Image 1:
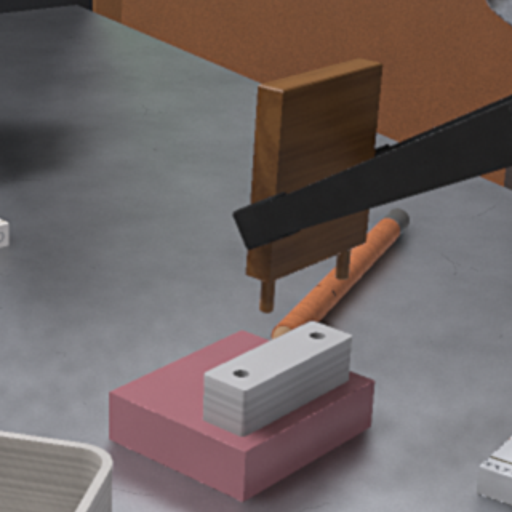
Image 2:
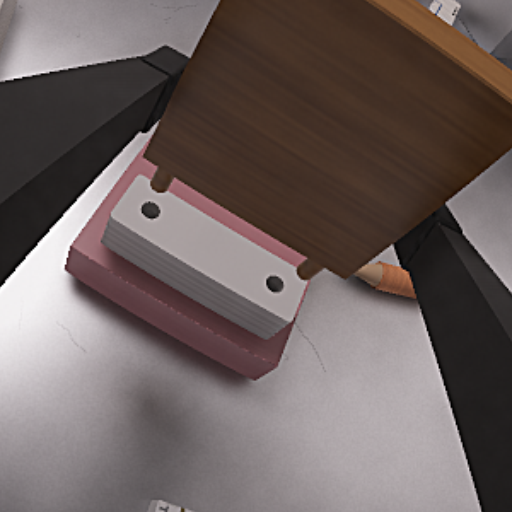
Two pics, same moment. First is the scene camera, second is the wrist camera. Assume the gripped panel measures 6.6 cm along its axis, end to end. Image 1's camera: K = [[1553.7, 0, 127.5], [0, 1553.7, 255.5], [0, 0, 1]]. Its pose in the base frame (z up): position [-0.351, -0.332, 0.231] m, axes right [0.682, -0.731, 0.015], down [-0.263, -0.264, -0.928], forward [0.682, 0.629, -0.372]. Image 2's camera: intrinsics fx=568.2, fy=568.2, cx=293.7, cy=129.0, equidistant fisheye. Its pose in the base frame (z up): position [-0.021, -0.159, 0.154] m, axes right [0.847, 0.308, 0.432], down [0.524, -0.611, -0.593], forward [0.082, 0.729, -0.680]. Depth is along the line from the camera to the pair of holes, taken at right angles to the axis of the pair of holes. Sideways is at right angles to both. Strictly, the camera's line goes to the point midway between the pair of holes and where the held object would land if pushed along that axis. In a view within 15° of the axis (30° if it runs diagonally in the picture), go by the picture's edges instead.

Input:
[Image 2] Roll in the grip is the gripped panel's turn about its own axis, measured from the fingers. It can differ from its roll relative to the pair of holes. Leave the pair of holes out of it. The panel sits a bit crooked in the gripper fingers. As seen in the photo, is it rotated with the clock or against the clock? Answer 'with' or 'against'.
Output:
with

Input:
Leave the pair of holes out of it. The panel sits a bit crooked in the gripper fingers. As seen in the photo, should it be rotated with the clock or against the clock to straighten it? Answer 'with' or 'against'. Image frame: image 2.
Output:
against

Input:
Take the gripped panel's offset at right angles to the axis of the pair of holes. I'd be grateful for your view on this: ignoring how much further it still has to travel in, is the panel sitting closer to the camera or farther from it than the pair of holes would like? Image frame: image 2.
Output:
closer

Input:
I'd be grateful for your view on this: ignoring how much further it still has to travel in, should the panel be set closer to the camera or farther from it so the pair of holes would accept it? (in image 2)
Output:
farther

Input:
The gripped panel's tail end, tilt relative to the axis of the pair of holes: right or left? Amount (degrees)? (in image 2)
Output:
right, 2°
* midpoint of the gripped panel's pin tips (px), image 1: (305, 294)
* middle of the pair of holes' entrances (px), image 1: (280, 354)
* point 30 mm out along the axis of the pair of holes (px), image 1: (285, 261)
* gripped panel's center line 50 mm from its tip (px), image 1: (318, 128)
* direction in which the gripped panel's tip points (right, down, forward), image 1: [-0.03, 0.94, 0.35]
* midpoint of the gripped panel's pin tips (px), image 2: (231, 231)
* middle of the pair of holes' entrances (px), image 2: (213, 248)
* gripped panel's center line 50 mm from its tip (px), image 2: (355, 83)
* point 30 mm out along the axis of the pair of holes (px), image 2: (258, 187)
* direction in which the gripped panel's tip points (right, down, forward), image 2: [-0.46, 0.58, 0.68]
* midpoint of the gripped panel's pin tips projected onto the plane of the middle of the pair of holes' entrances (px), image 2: (201, 271)
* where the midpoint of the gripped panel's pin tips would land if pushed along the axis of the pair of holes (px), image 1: (300, 361)

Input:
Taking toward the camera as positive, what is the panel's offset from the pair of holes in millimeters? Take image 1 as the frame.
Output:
4 mm

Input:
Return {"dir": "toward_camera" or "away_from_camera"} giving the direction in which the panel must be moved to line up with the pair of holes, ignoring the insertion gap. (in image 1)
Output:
{"dir": "away_from_camera"}
